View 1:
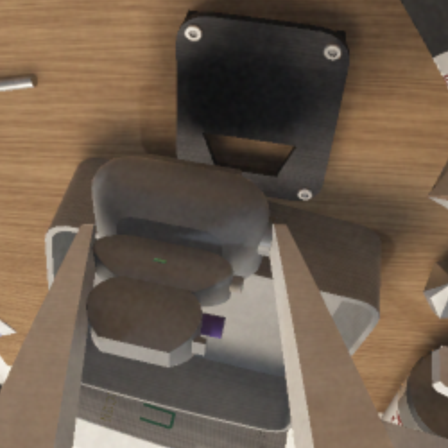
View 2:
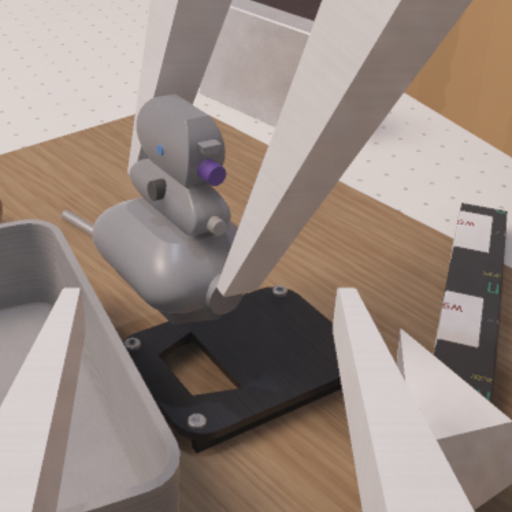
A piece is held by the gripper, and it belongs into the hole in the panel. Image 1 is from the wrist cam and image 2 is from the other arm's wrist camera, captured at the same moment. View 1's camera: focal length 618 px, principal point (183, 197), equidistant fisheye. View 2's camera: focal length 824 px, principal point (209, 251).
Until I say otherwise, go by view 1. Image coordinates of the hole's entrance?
(247, 156)
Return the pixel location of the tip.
(194, 177)
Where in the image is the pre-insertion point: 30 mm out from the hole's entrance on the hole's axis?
(233, 223)
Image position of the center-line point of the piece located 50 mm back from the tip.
(150, 303)
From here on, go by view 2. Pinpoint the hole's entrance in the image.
(195, 366)
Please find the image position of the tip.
(175, 302)
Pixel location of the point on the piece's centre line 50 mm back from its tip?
(178, 158)
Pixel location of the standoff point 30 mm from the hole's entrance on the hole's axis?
(198, 289)
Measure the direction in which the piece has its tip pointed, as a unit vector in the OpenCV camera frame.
[-0.04, 0.86, 0.51]
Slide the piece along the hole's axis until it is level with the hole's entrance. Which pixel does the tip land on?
(174, 338)
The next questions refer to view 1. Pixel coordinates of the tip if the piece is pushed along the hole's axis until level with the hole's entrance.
(202, 146)
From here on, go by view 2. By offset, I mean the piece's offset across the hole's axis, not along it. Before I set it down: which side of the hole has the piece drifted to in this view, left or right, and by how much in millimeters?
Left, 7 millimeters
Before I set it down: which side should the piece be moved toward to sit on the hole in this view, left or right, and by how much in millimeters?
Right, 7 millimeters
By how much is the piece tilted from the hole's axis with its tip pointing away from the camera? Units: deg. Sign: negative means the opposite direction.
-3
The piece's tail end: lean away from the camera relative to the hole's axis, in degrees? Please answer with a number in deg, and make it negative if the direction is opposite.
3
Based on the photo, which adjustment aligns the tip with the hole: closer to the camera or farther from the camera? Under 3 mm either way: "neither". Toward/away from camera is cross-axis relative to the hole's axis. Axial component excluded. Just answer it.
closer
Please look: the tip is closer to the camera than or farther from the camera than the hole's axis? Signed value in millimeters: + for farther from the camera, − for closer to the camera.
14
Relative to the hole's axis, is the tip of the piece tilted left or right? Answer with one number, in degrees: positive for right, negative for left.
-1
